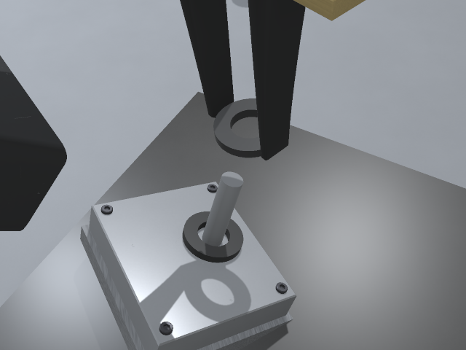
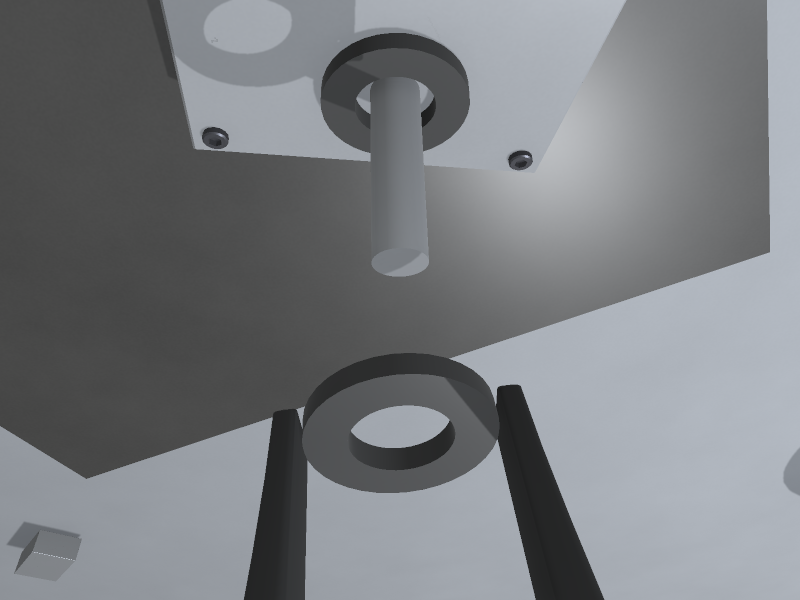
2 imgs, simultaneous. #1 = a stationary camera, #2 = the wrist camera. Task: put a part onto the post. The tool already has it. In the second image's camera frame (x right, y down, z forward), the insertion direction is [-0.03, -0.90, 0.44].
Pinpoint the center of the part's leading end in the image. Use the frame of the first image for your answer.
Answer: [250, 130]

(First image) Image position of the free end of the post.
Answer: [232, 179]

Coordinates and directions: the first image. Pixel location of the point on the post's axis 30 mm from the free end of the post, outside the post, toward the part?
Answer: [251, 123]

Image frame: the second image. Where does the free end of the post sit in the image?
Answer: [400, 262]

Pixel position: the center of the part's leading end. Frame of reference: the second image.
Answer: [399, 417]

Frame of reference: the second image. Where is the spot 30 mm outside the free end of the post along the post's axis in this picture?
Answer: [405, 437]

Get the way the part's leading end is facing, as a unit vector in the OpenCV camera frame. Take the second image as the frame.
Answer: [-0.09, -0.67, 0.74]

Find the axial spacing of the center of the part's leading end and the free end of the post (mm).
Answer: 27 mm

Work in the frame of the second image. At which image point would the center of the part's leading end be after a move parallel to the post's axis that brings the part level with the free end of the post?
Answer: [395, 263]

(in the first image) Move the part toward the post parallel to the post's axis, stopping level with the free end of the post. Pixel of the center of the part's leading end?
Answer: [233, 180]

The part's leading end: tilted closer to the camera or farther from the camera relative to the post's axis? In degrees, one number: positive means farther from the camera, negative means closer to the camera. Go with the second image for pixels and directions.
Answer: +21.4

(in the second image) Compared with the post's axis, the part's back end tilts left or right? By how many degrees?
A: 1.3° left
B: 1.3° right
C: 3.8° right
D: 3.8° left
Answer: C

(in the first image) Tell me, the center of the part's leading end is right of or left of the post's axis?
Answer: right

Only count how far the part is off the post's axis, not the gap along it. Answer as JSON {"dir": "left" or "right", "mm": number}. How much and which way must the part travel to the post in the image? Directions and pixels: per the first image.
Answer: {"dir": "left", "mm": 1}
